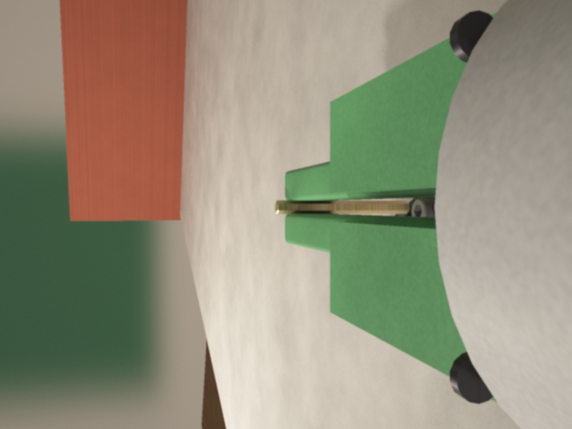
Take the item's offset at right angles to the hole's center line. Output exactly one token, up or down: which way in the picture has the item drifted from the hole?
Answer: up

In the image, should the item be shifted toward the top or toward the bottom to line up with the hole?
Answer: Toward the bottom

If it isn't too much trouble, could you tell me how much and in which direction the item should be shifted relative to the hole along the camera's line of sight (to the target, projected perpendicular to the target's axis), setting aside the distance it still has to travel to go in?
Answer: 0.9 mm away from the camera

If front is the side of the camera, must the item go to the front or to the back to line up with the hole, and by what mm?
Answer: To the back, 0.9 mm.

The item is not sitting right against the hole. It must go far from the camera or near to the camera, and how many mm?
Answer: Far from the camera, by 0.9 mm.
